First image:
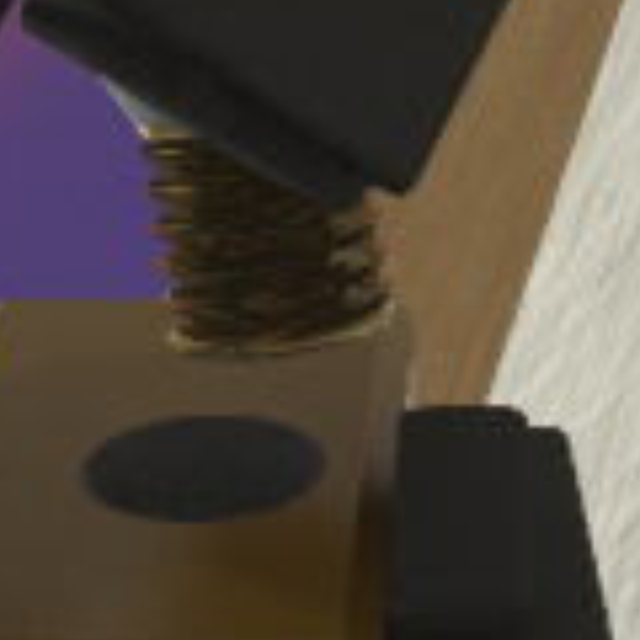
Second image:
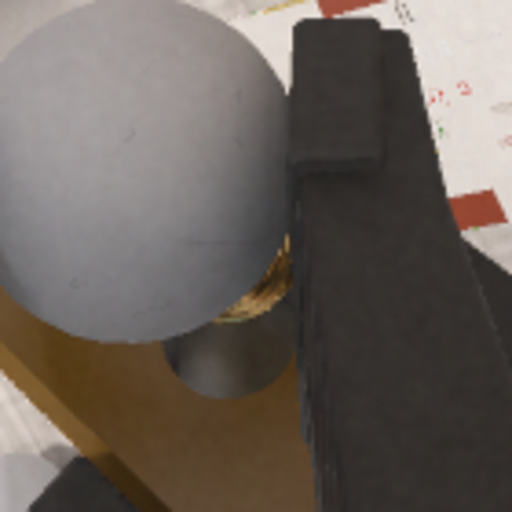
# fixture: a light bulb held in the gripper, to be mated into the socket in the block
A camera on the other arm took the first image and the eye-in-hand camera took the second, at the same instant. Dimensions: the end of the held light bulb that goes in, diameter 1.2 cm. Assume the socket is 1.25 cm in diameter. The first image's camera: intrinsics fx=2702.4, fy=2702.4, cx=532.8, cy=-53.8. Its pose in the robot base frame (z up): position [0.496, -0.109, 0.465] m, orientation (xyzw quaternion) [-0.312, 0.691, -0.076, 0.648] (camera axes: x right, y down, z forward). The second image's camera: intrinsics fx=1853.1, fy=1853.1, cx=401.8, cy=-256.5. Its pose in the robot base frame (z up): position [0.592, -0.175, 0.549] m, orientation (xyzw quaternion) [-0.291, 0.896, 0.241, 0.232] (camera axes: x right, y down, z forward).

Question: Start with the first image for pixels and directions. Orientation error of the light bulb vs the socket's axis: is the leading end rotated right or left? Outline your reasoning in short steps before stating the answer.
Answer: Leading end at [283, 330]
10 mm back along its center line: [255, 139]
If it were straight, that would be at [278, 144]
The difference has a component of 22.4 px left
At about 19.92 px/mm, that's 22.4 / 19.92 = 1.1 mm
Its back end leans asin(1.1 / 10) = 6° that way, so its leading end points right
So: right
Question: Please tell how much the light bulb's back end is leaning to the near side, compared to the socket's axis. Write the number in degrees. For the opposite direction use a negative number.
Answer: -9
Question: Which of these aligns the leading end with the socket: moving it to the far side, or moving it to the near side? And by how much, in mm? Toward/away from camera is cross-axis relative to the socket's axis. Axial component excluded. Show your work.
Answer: The first image: leading end at [283, 330], socket at [204, 466]
The second image: leading end at [235, 256], socket at [230, 326]
Let g be the gap along the axis, d the offset away from the first image's camera, and s the offset to the right in the first image
s ≈ 4.2 mm
In the first image it looks 6.6 mm out along the axis: 0.9 g + 0.43 d - 0.01 s = 6.6
In the second image it looks 5.1 mm out along the axis: 0.24 g + 0.84 d + 0.49 s = 5.1
Solving: g = 6.5 mm, d = 1.8 mm
So: near side, 1.8 mm
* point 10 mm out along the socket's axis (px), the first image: [198, 282]
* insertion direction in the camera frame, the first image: [0.00, 0.97, 0.25]
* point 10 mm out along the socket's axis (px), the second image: [219, 299]
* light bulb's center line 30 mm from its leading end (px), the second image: [119, 153]
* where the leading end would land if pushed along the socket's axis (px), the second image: [242, 274]
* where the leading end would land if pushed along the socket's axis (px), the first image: [286, 445]
